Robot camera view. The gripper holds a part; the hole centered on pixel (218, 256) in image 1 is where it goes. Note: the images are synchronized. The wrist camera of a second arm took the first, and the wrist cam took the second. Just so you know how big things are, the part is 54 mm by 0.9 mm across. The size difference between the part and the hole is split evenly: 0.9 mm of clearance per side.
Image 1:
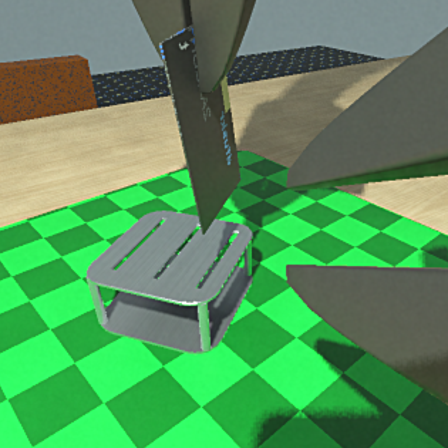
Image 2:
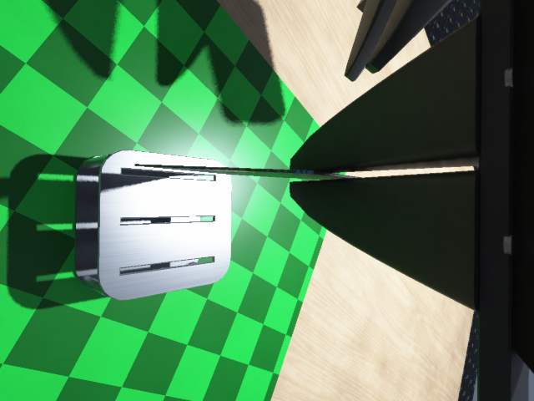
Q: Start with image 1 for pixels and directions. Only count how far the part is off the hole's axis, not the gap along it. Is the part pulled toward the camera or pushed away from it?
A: pushed
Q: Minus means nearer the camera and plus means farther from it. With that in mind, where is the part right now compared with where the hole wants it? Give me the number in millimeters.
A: +7.6 mm
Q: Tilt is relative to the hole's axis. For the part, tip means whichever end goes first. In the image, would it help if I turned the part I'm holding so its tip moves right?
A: No
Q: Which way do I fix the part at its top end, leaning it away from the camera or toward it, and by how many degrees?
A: Away from the camera, 3°
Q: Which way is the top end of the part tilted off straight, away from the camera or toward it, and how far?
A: Toward the camera, 3 degrees
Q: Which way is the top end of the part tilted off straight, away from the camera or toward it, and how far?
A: Toward the camera, 3 degrees
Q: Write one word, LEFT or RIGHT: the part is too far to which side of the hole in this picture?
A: RIGHT
